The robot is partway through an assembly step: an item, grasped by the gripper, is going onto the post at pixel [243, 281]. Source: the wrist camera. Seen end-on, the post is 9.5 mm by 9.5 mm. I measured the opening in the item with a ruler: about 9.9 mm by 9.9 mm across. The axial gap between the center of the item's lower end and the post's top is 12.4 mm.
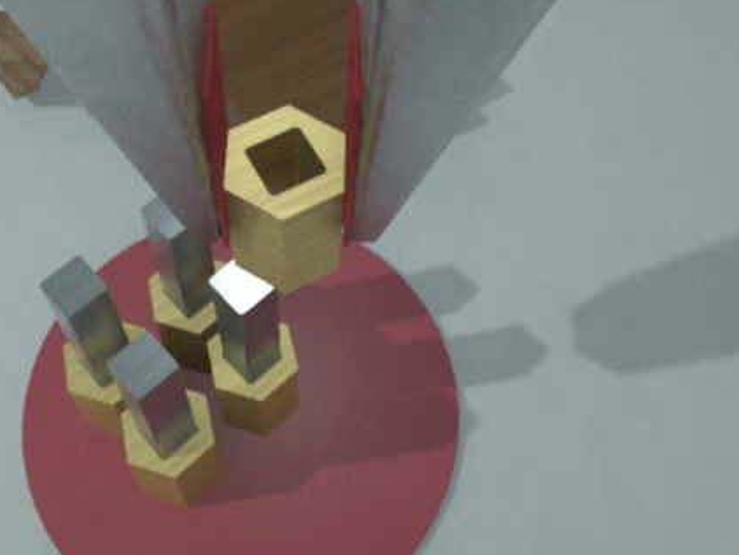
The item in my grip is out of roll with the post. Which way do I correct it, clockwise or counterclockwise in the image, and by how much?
Counterclockwise, by 15°.
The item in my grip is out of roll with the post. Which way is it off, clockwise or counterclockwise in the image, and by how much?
Clockwise, by 15°.
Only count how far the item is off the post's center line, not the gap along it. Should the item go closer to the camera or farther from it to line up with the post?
Closer
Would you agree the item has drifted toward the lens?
No
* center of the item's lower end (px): (287, 241)
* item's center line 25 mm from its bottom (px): (285, 166)
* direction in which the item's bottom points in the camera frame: [0.00, 0.53, 0.85]
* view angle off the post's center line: 26°
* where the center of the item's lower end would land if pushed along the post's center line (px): (288, 271)
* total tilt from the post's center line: 0°
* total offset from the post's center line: 0.0087 m
